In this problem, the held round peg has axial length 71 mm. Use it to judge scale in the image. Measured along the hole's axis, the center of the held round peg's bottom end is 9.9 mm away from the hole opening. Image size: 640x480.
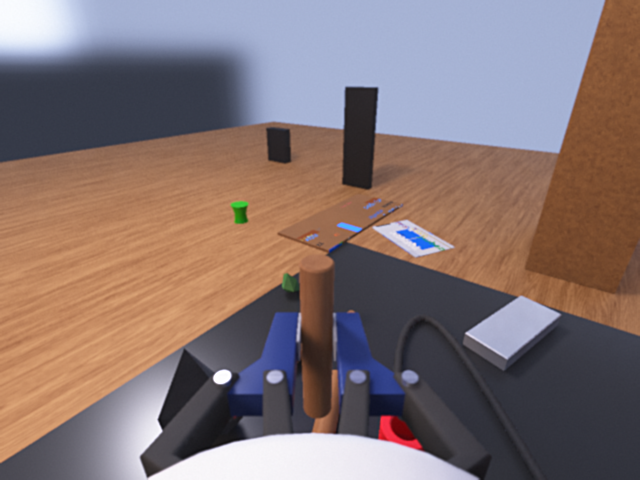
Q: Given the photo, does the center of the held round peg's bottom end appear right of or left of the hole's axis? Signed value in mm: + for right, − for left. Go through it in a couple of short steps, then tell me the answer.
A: Leading end at (317, 407), hole at (406, 425)
Gap along the axis ≈ 9.9 mm
Pushed straight in, it lands at (317, 422)
Its miss has a component of 88.8 px left
Scale that way ≈ 2.32 px/mm
Offset = 88.8 / 2.32 = 38.3 mm
So: -38.3

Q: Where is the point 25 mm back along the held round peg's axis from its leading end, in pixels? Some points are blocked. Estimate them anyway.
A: (317, 363)

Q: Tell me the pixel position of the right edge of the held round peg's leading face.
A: (329, 408)

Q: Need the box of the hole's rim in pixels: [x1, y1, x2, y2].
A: [390, 412, 421, 439]

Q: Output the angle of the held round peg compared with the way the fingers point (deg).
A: 90

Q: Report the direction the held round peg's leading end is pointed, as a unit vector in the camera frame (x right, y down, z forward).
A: [0.00, 0.90, 0.44]

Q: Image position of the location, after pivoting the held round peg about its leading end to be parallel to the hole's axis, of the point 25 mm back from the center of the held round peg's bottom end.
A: (317, 363)
